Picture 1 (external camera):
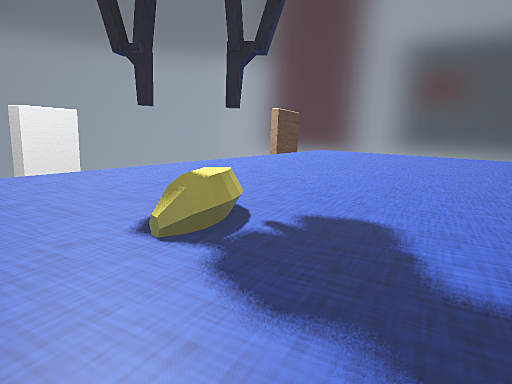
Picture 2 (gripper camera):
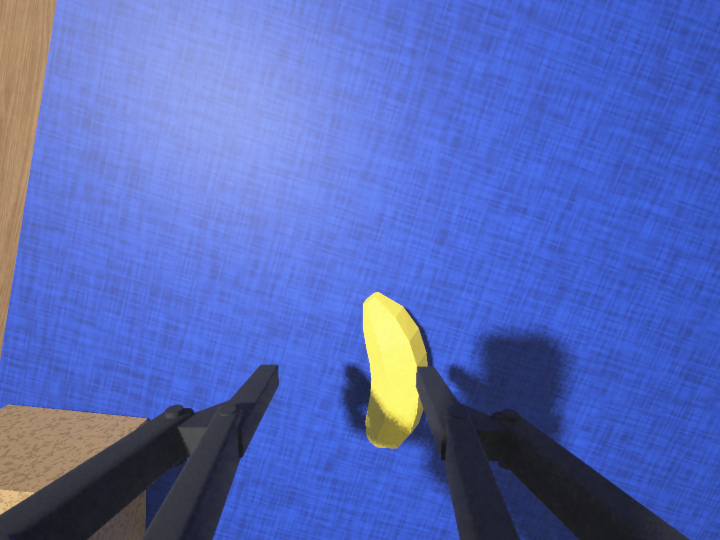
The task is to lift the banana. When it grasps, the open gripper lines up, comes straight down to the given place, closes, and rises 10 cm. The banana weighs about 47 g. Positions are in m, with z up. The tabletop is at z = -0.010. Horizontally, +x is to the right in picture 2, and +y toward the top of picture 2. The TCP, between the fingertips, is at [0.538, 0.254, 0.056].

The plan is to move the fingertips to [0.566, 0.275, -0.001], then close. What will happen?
It slips out as the fingers close.

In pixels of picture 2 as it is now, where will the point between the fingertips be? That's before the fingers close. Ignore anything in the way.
[399, 293]

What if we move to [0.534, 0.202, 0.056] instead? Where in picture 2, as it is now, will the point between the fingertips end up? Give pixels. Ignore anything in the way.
[339, 493]

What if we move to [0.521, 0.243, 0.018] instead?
[317, 362]

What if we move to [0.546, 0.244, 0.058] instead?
[368, 401]
